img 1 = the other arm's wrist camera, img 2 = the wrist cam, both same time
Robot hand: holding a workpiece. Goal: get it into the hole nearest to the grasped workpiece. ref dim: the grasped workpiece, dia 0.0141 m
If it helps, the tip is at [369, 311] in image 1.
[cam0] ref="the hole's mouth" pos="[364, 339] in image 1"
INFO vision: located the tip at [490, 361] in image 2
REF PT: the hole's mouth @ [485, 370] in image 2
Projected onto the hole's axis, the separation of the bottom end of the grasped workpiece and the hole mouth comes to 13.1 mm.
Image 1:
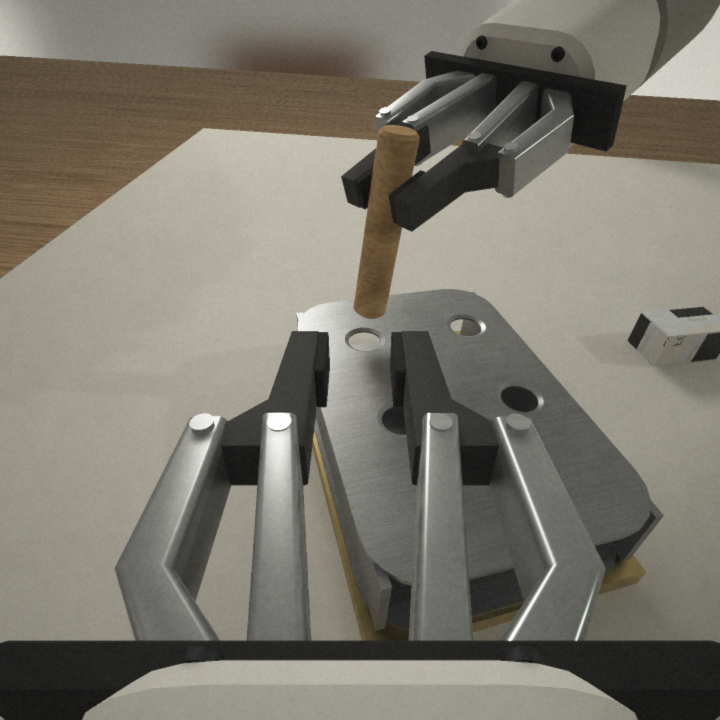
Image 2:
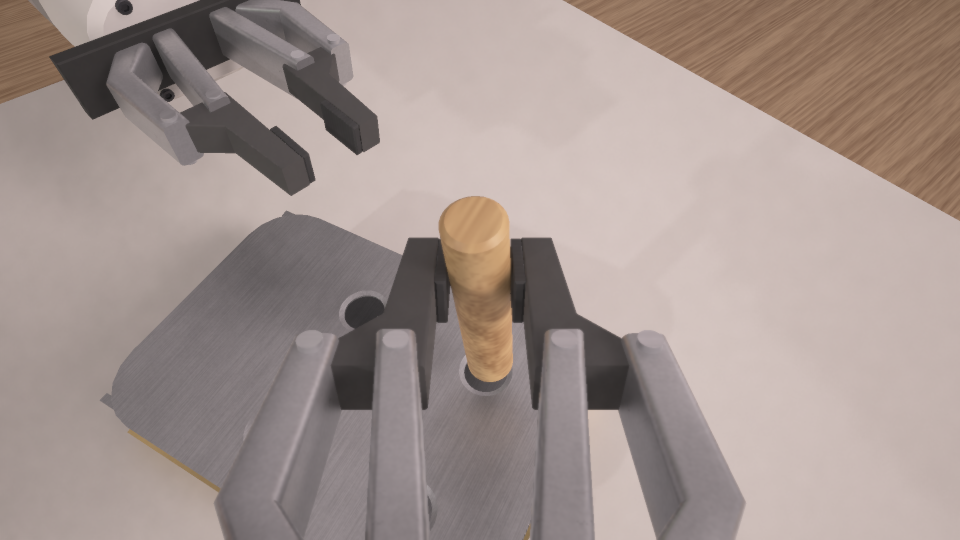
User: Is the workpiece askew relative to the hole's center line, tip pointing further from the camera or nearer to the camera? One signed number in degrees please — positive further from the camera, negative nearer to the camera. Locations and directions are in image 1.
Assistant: 0
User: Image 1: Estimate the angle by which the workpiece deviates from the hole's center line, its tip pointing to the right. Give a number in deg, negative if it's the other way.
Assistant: -5
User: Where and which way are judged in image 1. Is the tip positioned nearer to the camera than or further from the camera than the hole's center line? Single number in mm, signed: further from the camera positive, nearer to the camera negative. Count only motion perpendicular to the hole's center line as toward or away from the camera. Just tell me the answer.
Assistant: 3.1
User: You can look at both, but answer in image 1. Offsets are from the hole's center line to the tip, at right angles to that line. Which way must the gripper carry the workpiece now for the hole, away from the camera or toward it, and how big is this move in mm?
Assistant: Toward the camera, 3.1 mm.
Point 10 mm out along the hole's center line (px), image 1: [365, 320]
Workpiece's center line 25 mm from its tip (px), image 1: [378, 259]
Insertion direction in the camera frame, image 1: [-0.04, 0.77, 0.64]
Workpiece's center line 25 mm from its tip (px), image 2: [486, 327]
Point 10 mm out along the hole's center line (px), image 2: [486, 357]
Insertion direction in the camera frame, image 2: [0.00, 0.58, 0.82]
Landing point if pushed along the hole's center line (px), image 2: [489, 379]
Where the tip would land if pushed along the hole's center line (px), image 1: [367, 335]
